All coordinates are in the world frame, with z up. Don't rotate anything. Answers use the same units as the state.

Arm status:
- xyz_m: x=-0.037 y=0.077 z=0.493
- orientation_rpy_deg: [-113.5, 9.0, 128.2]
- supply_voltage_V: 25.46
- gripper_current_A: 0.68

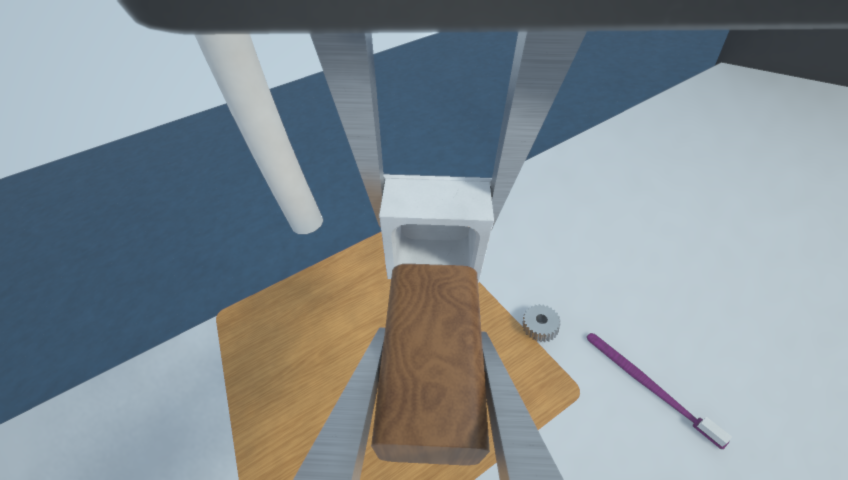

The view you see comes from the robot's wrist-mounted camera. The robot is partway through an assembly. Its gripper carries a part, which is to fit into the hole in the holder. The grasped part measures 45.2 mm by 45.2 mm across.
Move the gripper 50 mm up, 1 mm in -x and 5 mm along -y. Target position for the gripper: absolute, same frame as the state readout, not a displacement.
x=-0.038 y=0.072 z=0.543
